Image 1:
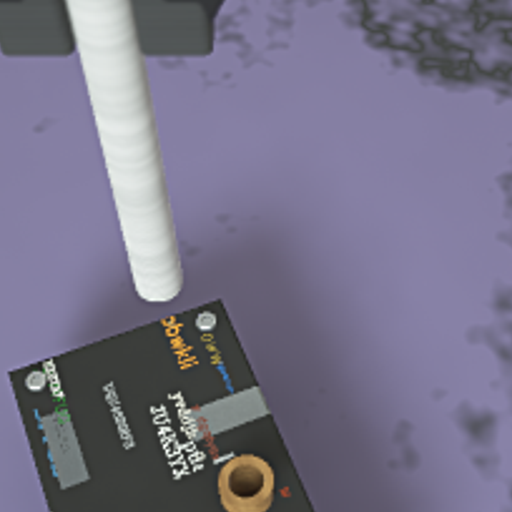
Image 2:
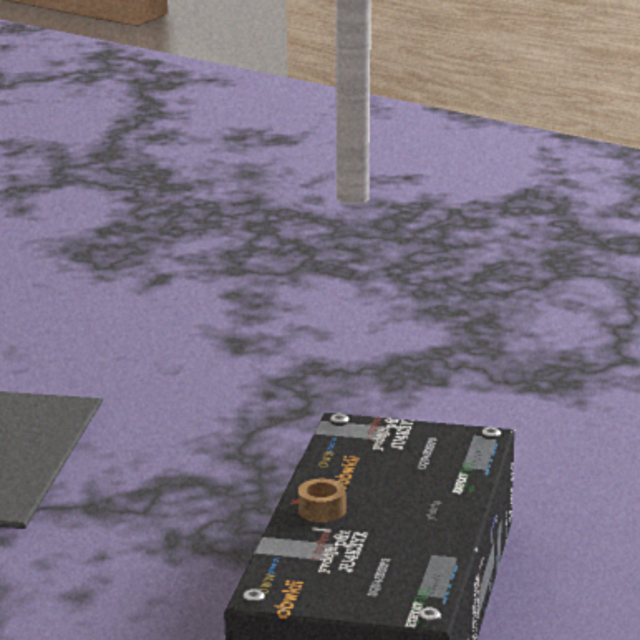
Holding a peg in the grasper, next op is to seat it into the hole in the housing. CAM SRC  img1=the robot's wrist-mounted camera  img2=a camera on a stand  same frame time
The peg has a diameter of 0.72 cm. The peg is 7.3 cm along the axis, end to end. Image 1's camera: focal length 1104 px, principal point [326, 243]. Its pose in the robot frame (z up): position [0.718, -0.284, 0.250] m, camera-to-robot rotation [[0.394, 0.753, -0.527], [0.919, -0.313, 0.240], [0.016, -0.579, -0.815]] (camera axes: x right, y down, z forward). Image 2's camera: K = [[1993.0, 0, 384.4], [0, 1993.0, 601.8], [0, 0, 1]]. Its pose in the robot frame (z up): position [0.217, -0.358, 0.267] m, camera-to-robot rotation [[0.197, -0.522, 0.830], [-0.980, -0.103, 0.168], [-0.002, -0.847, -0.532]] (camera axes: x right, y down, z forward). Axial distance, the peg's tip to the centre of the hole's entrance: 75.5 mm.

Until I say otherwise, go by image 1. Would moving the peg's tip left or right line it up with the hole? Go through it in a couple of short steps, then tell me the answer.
Bottom at [159, 281], hole at [246, 480]
Gap along the axis ≈ 75.5 mm
Pushed straight in, it lands at [198, 482]
Its miss has a component of 47.3 px left
Scale that way ≈ 4.86 px/mm
Offset = 47.3 / 4.86 = 9.7 mm
Answer: right
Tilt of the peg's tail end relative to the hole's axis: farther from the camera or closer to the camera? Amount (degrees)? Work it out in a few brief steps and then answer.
If it were straight, the peg would be seen about 34° from end-on
It's seen about 32° from end-on
Its tail end leans 34 - 32 = 2° closer to the camera, so its bottom points farther from the camera
Answer: closer, 2°
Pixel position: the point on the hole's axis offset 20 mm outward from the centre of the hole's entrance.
[241, 438]
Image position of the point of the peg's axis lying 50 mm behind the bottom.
[111, 49]
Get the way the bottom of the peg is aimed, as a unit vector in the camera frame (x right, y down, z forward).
[-0.02, 0.55, 0.83]
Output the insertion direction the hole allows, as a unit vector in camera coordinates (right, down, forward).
[-0.02, 0.58, 0.82]
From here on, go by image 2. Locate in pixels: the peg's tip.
[352, 198]
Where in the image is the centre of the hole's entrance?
[321, 489]
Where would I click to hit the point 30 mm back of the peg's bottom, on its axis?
[353, 61]
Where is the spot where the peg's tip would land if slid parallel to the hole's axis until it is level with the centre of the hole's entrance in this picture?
[355, 500]
